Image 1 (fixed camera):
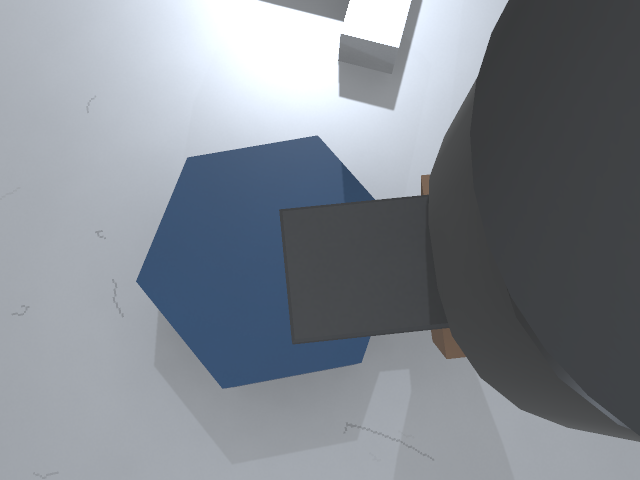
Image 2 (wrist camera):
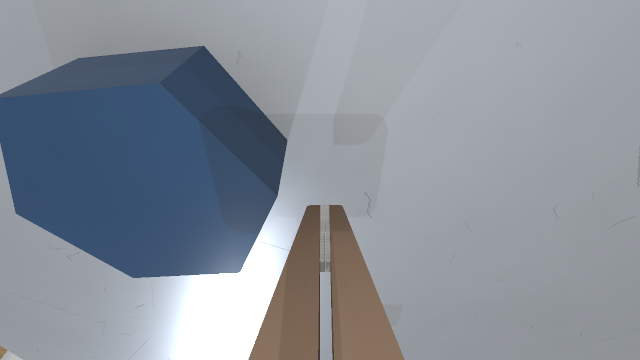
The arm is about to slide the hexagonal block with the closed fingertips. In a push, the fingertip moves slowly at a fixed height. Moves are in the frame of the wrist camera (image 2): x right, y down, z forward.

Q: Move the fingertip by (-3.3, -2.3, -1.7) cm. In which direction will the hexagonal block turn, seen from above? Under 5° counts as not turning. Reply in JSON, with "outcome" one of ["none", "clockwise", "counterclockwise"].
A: {"outcome": "counterclockwise"}

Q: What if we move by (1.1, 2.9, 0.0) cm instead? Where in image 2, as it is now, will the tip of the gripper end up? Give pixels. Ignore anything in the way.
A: (351, 280)

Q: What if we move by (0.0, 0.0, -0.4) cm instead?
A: (325, 210)
